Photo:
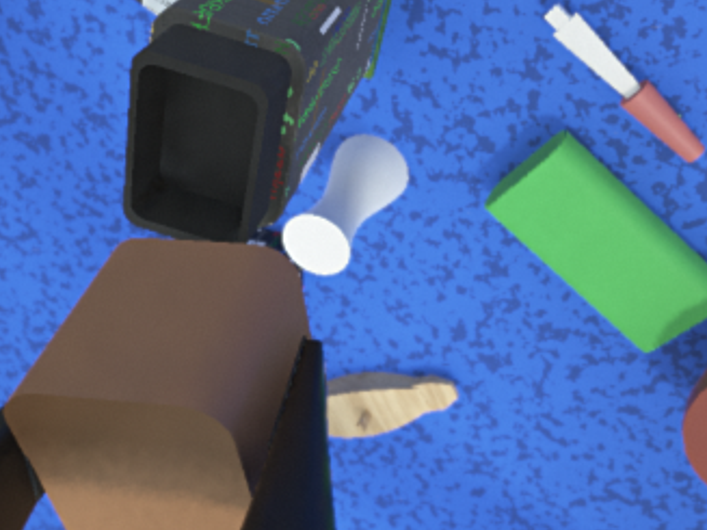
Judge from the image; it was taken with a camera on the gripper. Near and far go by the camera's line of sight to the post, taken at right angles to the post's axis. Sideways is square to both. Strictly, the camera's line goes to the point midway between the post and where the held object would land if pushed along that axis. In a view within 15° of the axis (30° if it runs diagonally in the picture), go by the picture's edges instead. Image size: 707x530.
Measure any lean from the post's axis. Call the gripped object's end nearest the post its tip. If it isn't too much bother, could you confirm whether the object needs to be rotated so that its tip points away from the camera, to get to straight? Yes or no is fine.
Yes
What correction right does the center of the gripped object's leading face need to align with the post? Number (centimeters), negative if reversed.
-2.7
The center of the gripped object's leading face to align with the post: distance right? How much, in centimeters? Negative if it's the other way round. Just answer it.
-2.7
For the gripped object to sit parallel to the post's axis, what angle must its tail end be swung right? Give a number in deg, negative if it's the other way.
-4.0
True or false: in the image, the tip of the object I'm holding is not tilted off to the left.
False
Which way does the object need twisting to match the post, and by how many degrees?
Clockwise, 15.8°
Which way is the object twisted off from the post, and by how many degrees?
Counterclockwise, 15.8°
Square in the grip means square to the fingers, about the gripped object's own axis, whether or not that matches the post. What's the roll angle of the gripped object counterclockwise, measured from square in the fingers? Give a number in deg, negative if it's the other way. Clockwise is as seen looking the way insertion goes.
0.9
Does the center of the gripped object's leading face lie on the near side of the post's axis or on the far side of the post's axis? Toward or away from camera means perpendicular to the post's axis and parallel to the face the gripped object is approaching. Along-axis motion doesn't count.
Far side
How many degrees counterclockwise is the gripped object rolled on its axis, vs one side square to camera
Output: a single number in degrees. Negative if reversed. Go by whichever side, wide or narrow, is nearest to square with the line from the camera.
26.9
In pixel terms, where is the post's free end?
(191, 159)
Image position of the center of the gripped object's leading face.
(226, 341)
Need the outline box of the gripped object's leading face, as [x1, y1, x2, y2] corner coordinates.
[104, 233, 330, 431]
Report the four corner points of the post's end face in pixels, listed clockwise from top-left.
(131, 45), (270, 87), (243, 259), (121, 222)
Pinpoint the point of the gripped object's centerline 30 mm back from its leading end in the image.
(160, 483)
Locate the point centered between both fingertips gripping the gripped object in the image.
(204, 361)
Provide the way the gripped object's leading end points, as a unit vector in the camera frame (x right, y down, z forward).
[0.10, -0.54, 0.84]
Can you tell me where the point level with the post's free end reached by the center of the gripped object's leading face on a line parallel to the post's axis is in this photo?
(279, 246)
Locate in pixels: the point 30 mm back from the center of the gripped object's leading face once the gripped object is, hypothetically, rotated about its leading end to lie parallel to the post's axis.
(152, 473)
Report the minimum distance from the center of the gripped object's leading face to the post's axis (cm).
2.9 cm
